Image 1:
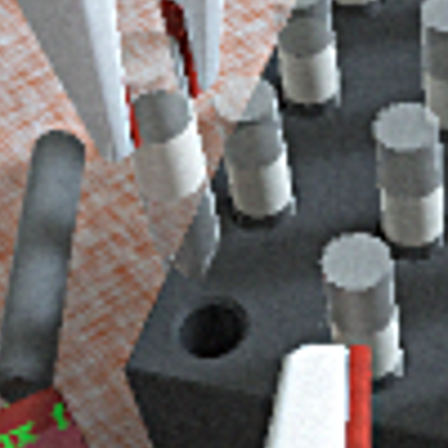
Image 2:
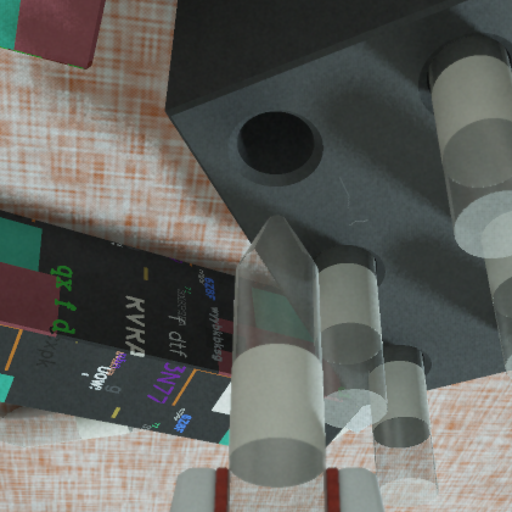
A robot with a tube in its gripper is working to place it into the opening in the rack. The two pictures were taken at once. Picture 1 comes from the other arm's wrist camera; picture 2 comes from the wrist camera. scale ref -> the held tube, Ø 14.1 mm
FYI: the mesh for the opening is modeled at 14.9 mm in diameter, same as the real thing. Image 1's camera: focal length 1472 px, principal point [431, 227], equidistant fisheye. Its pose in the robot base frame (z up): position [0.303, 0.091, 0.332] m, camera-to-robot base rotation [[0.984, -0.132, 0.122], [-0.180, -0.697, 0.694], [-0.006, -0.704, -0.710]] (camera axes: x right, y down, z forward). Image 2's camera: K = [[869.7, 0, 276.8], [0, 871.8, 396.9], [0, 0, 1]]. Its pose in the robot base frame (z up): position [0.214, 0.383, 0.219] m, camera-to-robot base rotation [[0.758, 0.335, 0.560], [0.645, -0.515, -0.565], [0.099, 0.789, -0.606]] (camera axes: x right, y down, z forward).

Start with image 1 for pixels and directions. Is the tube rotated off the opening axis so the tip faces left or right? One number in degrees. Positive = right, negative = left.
0
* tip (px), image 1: [196, 274]
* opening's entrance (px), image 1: [210, 327]
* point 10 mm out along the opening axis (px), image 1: [203, 301]
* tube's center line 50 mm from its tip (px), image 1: [155, 115]
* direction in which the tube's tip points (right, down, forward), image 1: [0.03, 0.63, 0.78]
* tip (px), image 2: [276, 222]
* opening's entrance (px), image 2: [275, 149]
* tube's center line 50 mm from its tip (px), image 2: [277, 466]
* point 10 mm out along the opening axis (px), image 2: [275, 185]
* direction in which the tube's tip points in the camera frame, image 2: [0.00, -0.82, 0.57]
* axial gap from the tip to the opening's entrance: 20 mm
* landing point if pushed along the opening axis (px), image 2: [276, 149]
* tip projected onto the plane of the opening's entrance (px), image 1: [210, 326]
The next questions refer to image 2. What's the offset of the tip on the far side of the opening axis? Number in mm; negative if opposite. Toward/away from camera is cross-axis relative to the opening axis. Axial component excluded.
0
